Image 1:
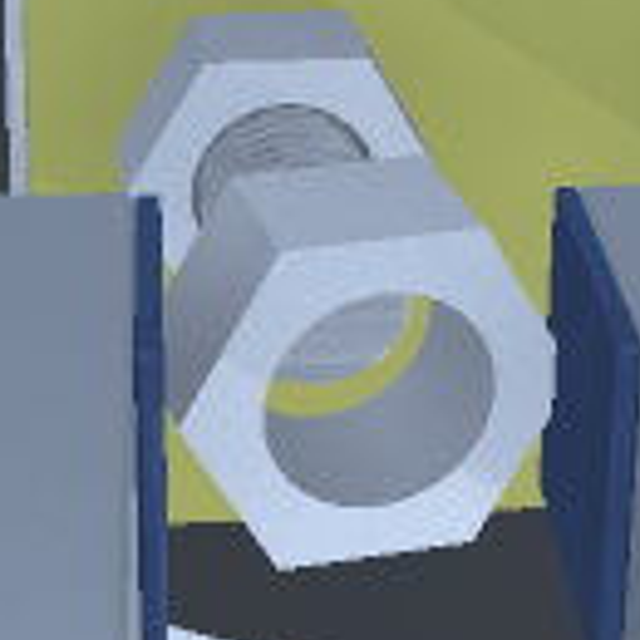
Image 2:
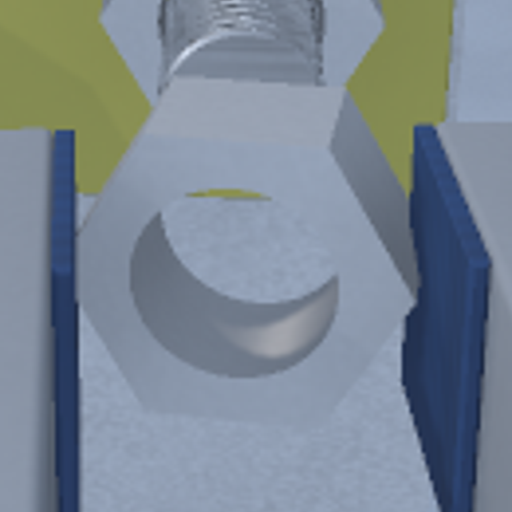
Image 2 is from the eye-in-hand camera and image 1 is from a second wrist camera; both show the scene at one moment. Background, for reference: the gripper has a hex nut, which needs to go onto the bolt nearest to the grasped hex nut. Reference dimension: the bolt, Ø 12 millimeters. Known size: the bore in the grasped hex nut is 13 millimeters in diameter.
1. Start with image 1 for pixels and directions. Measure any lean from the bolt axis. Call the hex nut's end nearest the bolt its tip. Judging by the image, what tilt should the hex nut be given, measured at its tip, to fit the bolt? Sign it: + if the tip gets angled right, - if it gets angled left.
9°
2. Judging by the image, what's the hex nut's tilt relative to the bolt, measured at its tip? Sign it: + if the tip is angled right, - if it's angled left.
-9°
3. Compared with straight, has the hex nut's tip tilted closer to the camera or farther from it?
Closer to the camera.
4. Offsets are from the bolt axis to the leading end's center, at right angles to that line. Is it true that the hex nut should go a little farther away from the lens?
Yes
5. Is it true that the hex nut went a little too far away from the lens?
No
